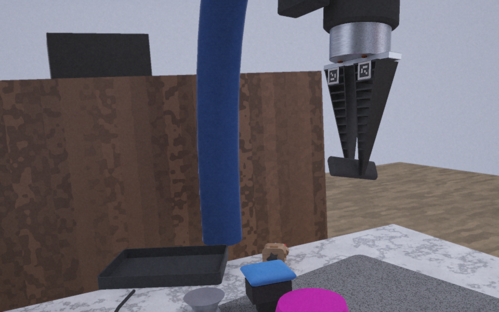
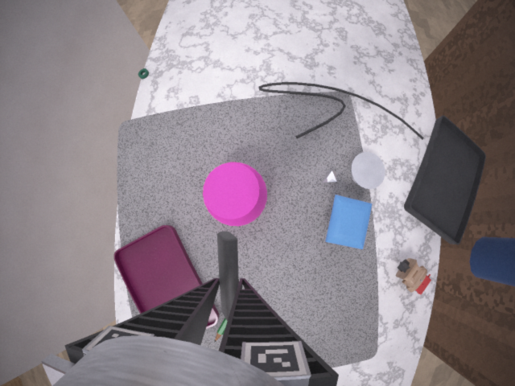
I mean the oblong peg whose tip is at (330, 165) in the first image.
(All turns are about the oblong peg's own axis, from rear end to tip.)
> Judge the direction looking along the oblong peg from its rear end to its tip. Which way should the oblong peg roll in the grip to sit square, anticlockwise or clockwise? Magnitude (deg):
24 degrees anticlockwise
